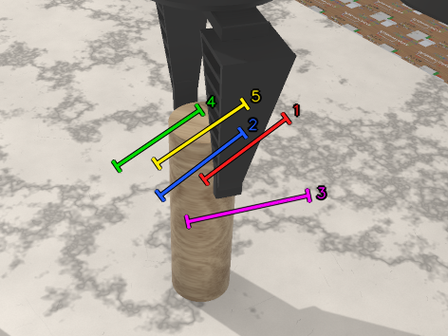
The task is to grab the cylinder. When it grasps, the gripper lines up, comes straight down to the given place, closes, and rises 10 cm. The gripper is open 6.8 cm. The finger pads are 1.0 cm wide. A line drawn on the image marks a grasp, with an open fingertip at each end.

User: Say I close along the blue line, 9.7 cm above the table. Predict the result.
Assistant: It's held firmly, and lifts cleanly.
